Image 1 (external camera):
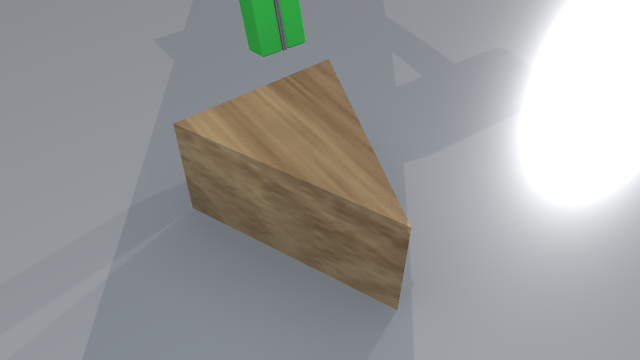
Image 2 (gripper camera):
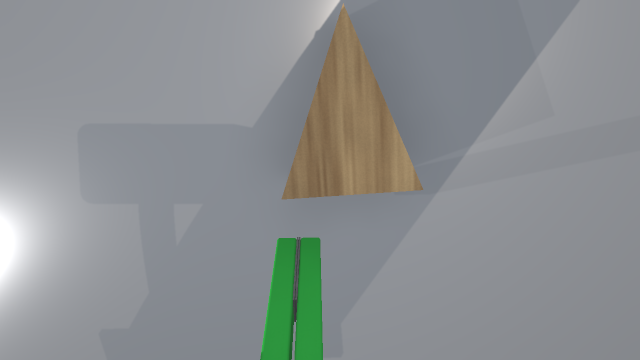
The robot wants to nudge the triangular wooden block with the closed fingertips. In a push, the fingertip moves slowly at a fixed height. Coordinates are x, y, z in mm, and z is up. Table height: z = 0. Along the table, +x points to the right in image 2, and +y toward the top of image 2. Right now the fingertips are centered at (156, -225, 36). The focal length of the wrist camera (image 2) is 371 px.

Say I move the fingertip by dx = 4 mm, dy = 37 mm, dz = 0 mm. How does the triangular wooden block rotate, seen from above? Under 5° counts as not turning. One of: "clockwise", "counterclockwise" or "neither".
clockwise

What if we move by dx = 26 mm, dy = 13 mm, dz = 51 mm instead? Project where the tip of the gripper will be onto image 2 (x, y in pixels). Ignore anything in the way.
(363, 272)
